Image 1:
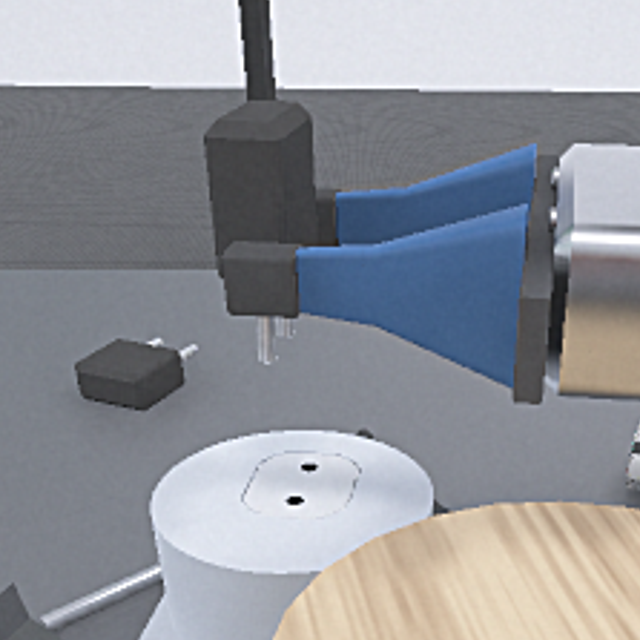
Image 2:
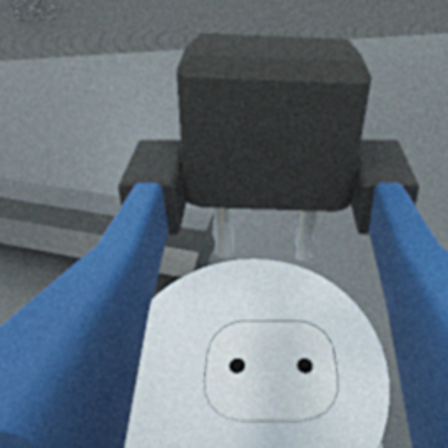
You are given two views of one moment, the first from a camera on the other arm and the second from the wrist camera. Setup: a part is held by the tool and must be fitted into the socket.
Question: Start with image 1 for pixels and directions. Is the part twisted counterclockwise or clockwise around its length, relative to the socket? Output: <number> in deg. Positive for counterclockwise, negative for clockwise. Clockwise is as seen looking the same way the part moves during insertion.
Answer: 0
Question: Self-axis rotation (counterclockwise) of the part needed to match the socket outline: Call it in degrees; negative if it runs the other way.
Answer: 0
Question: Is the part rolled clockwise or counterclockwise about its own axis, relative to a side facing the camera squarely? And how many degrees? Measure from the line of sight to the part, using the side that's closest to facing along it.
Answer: clockwise, 15°
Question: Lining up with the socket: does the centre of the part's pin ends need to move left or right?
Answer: right
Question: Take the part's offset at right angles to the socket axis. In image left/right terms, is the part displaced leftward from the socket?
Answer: Yes
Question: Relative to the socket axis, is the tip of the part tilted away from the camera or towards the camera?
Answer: towards
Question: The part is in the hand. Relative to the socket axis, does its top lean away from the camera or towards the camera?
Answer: away
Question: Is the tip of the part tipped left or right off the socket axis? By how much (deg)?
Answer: left, 1°
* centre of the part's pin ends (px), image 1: (276, 348)
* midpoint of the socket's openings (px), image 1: (302, 483)
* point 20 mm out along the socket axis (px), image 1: (297, 417)
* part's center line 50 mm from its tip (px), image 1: (260, 128)
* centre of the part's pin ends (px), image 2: (263, 254)
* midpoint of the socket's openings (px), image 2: (271, 365)
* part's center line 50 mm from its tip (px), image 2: (273, 64)
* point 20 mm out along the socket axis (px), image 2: (271, 319)
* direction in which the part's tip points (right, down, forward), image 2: [-0.04, 0.86, 0.50]
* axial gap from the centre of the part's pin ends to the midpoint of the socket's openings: 39.6 mm
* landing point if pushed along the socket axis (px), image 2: (264, 353)
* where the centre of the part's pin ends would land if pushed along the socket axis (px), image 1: (288, 485)
